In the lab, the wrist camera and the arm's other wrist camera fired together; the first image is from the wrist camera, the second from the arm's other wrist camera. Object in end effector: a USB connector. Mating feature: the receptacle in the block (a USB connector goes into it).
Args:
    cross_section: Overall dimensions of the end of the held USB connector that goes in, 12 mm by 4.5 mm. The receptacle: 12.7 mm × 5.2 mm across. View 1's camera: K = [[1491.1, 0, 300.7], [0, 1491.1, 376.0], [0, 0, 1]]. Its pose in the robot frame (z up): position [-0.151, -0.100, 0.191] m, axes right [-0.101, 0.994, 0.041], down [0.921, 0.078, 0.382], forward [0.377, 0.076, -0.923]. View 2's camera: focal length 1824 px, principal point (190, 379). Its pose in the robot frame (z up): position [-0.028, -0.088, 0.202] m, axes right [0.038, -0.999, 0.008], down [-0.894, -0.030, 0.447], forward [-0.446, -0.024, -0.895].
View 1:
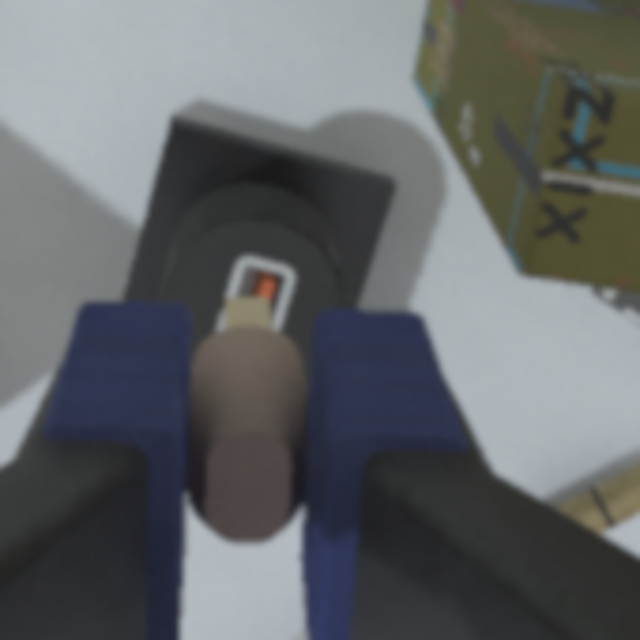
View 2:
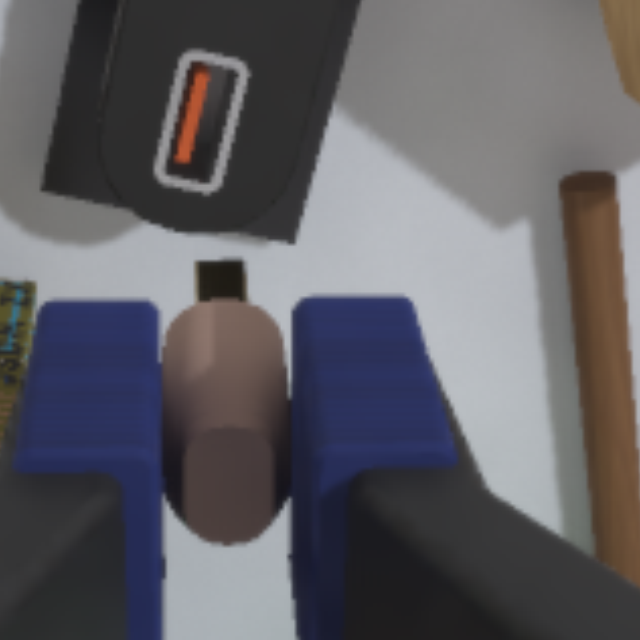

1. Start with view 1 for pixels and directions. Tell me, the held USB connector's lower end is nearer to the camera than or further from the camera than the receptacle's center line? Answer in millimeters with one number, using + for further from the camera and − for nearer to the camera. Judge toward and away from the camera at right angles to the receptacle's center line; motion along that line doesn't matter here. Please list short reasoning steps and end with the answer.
View 1: leading end at (245, 353), receptacle at (251, 317)
View 2: leading end at (220, 320), receptacle at (200, 122)
Let g be the gap along the axis, d the offset away from view 1's camera, and s the offset to the right in view 1
s ≈ -0.8 mm
In view 1 it looks 3.6 mm out along the axis: 0.35 g + 0.94 d + 0.01 s = 3.6
In view 2 it looks 17.6 mm out along the axis: 0.32 g - 0.95 d + 0.03 s = 17.6
Solving: g = 31.6 mm, d = -7.9 mm
=> -7.9
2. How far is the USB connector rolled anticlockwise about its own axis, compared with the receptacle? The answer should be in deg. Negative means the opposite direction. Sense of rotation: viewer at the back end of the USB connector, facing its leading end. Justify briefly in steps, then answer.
Across its leading end, its midline runs from (223, 352) to (268, 354)
Matched to the receptacle, that would run from (223, 348) to (267, 359)
So it's rolled about 14° anticlockwise
=> 14
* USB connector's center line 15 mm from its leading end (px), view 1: (246, 414)
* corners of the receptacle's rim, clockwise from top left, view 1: (245, 263), (287, 274), (258, 369), (217, 359)
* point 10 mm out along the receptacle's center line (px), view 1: (252, 347)
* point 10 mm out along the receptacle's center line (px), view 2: (202, 155)
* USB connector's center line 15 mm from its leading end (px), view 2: (224, 397)
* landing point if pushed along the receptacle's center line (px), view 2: (213, 194)
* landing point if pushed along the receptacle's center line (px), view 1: (244, 255)
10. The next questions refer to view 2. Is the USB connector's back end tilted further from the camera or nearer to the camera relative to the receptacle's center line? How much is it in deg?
0°
